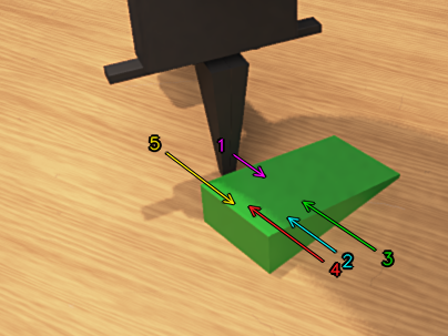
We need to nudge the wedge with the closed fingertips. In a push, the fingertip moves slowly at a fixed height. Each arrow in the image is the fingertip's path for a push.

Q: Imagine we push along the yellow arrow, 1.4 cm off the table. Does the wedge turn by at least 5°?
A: Yes
